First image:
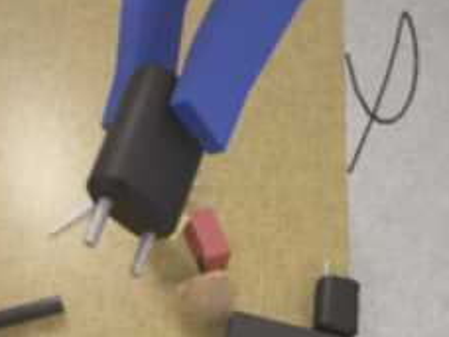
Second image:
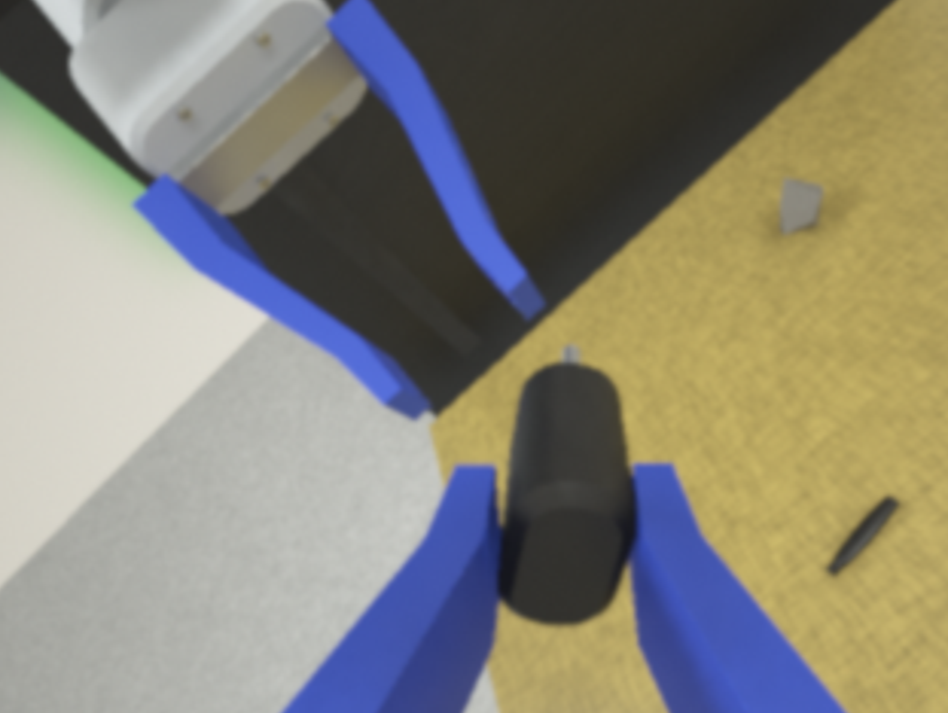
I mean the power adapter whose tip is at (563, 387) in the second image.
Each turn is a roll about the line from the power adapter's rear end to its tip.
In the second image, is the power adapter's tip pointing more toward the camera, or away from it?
Away

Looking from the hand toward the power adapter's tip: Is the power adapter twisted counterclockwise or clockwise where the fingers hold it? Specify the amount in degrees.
13 degrees clockwise

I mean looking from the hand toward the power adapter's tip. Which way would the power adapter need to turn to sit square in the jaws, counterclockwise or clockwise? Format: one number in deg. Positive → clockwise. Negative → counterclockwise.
-13
